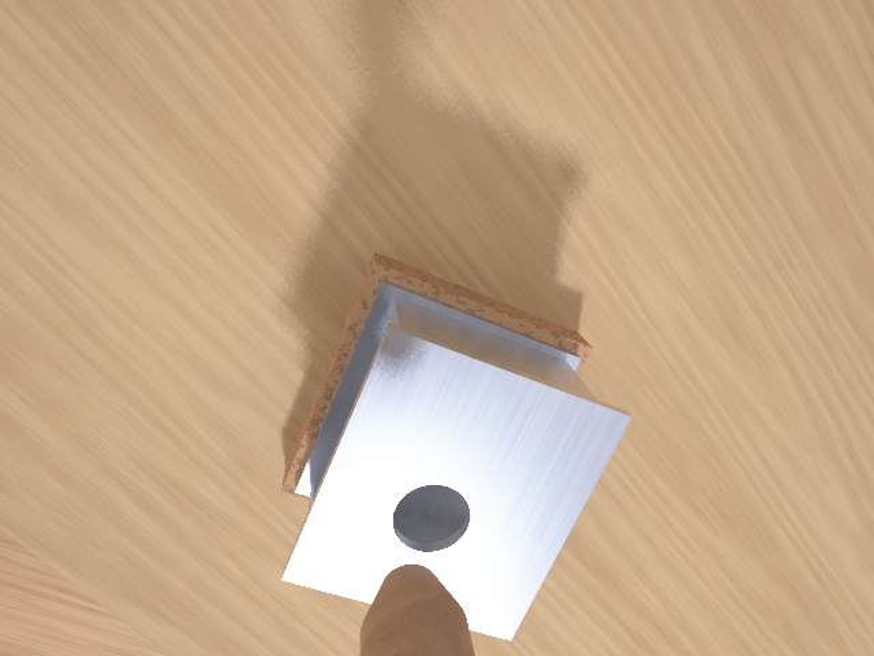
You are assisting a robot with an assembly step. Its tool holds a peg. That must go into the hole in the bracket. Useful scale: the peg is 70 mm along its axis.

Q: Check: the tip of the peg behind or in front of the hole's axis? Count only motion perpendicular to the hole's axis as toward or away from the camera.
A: in front
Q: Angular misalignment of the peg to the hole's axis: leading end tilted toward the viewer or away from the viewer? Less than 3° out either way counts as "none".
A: none
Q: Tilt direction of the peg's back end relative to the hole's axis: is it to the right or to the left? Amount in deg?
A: 0°
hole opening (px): [431, 518]
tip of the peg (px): [409, 588]
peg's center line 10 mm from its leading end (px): [414, 634]
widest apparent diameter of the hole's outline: 79 px
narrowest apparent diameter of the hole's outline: 66 px
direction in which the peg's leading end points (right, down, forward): [-0.13, -0.31, 0.94]
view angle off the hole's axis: 35°
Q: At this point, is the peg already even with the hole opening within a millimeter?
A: no
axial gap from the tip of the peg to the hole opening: 30.9 mm
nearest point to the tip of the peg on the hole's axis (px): [451, 626]
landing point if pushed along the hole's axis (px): [398, 485]
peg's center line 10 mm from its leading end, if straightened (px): [414, 633]
